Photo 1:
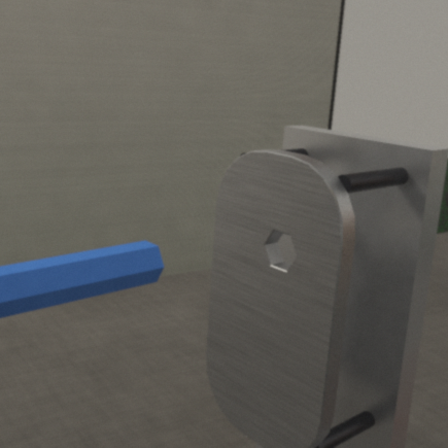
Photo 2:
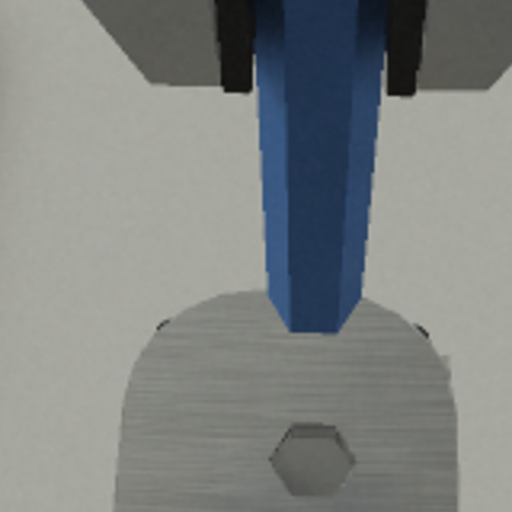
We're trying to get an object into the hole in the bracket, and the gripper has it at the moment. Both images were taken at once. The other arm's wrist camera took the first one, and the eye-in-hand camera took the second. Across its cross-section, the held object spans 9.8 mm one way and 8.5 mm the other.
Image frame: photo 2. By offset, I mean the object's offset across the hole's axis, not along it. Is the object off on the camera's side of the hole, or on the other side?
the other side
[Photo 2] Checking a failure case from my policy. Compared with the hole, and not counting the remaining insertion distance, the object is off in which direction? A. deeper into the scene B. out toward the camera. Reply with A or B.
A
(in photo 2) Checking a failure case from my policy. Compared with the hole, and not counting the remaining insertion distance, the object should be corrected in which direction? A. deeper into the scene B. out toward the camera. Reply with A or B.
B
